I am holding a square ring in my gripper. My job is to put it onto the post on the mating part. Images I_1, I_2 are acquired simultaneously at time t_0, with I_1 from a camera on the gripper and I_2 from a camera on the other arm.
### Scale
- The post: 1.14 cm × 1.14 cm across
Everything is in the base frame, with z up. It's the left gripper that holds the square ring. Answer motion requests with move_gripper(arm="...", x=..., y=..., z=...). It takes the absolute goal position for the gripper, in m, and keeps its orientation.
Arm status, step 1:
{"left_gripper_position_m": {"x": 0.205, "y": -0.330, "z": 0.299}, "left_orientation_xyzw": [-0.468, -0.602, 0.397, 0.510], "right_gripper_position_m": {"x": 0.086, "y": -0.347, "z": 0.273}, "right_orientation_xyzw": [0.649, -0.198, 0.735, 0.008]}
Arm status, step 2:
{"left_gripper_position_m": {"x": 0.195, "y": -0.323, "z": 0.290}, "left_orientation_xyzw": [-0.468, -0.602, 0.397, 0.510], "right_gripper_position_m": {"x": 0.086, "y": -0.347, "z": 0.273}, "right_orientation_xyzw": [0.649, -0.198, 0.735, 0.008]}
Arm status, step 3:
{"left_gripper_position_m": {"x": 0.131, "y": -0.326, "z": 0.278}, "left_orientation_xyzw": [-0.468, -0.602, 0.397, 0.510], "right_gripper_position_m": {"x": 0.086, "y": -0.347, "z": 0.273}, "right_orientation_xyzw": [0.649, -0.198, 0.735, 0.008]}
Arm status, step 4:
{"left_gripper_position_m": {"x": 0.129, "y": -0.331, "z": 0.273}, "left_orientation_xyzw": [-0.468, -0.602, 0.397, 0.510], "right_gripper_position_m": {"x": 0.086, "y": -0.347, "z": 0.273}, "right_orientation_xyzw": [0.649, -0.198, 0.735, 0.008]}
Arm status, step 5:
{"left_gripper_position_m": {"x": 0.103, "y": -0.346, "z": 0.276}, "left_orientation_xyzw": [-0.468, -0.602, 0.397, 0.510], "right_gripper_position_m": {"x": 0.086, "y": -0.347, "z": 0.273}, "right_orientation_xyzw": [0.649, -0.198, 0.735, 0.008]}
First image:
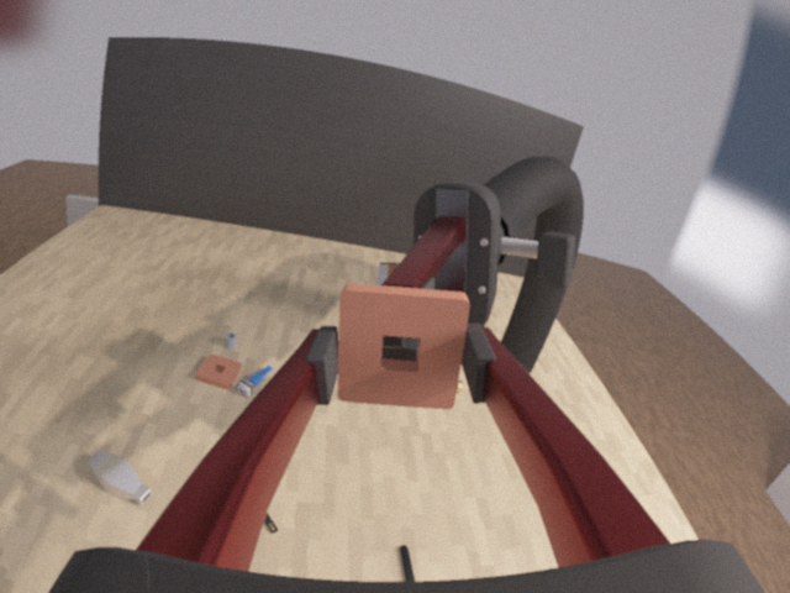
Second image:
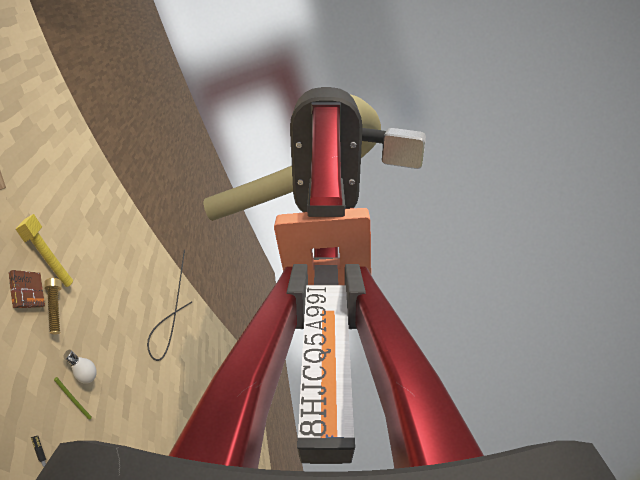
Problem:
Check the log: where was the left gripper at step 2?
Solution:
{"x": 0.195, "y": -0.323, "z": 0.290}
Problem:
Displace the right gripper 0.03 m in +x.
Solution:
move_gripper(arm="right", x=0.116, y=-0.347, z=0.273)
